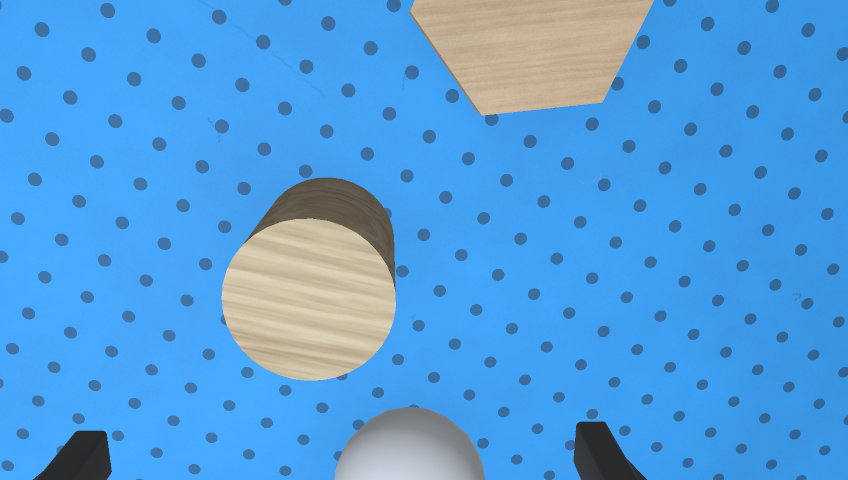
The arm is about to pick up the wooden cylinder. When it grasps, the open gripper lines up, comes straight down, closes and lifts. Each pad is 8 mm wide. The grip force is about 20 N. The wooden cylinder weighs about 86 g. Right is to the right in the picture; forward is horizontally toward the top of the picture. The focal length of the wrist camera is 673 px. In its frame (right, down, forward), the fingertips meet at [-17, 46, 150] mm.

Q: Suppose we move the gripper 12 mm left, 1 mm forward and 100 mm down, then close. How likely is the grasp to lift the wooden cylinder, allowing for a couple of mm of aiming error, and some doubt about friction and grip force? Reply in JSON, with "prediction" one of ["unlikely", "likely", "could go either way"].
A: {"prediction": "likely"}
